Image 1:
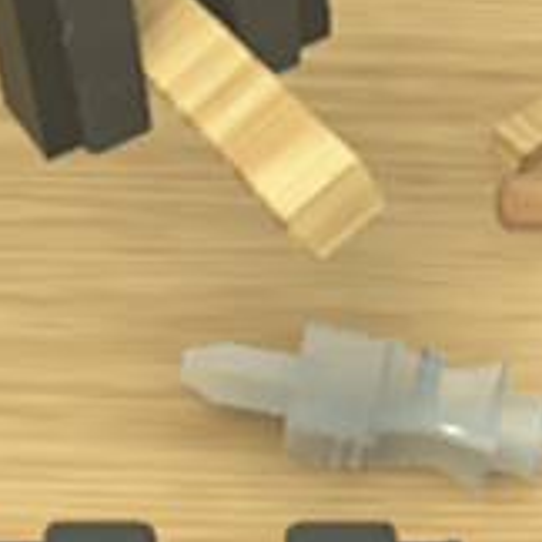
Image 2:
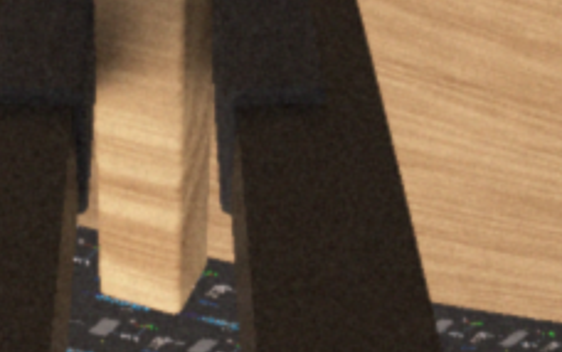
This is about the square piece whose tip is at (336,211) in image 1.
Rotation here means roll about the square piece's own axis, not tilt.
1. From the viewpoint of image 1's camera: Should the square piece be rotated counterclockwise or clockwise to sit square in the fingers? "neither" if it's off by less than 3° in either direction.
Clockwise

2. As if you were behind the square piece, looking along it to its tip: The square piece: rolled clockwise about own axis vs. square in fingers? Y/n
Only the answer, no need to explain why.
Yes

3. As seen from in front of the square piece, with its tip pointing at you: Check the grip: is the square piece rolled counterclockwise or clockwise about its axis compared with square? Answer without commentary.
Counterclockwise
